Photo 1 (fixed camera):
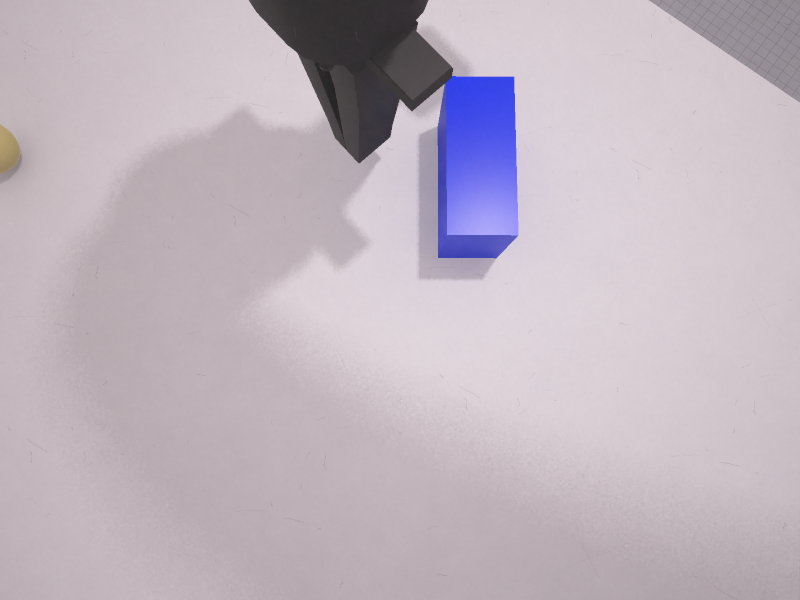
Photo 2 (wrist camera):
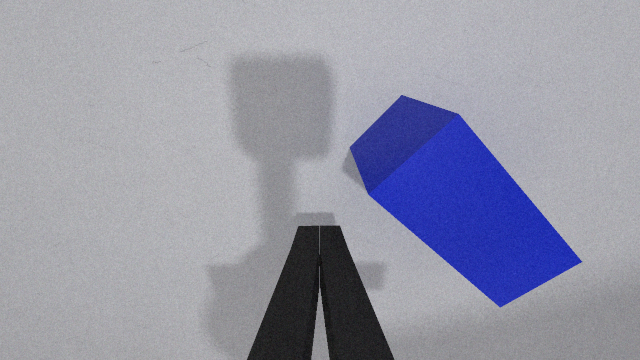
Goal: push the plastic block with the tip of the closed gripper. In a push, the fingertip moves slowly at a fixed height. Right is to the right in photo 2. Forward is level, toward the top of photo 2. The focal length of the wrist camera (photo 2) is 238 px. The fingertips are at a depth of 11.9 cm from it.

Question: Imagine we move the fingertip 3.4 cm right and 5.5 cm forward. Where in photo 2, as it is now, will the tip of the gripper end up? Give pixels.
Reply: (404, 136)

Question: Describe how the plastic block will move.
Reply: It slides, and turns clockwise by about 40° (seen from above).
